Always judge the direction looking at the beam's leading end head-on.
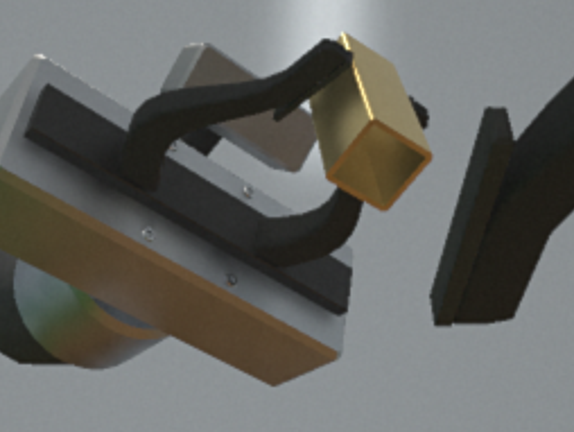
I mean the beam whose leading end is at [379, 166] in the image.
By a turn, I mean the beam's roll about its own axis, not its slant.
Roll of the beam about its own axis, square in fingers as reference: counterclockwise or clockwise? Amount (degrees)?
counterclockwise, 4 deg
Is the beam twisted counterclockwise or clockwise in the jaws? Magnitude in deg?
counterclockwise, 4 deg
